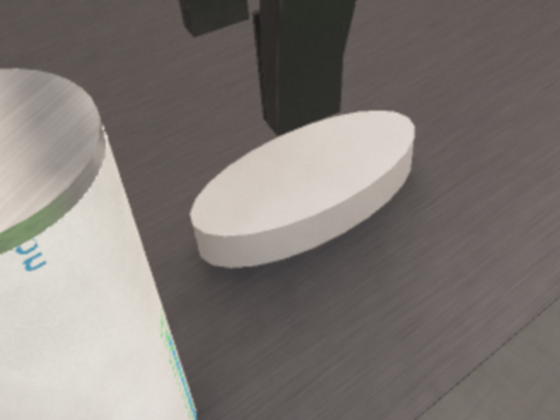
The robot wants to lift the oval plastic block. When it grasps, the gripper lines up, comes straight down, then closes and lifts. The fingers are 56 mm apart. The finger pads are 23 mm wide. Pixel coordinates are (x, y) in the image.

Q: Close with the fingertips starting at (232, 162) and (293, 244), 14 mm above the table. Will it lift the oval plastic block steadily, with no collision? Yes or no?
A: Yes
